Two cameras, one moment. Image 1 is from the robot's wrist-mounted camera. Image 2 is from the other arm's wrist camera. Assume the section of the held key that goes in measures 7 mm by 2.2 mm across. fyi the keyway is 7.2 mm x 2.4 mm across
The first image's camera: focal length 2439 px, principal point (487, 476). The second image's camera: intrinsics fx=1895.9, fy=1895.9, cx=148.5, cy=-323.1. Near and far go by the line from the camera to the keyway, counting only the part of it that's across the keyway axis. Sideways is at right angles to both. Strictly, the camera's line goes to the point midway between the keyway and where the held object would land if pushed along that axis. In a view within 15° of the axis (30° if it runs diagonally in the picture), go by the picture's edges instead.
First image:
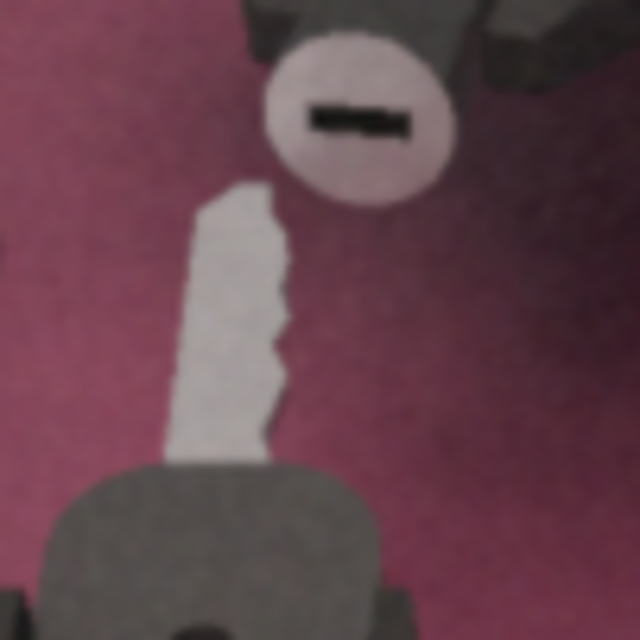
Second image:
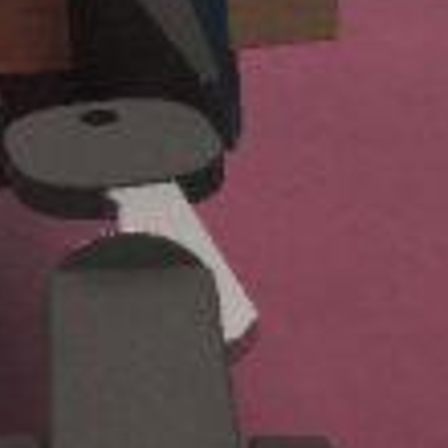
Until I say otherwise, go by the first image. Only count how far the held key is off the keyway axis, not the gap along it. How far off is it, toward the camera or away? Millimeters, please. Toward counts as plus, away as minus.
-7.8 mm
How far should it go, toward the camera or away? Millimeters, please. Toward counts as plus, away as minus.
+7.8 mm
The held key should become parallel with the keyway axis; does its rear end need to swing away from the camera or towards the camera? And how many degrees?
1.5° towards
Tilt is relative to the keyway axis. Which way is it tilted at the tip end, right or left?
left
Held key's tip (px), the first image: (253, 198)
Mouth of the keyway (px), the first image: (359, 120)
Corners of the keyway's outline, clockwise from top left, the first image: (306, 101), (411, 109), (412, 140), (307, 132)
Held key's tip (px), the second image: (224, 353)
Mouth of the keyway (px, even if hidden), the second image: (130, 312)
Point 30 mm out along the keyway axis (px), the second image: (113, 111)
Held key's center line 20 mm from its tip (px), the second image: (159, 238)
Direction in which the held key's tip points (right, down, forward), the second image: [0.23, 0.14, -0.96]
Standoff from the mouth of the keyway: 2.5 mm
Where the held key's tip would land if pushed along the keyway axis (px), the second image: (227, 374)
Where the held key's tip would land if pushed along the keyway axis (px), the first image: (262, 180)
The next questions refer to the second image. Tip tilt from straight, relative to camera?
5.3° toward the camera.
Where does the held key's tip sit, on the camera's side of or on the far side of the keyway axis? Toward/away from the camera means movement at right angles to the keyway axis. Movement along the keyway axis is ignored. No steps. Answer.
Far side
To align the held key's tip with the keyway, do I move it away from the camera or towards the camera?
Towards
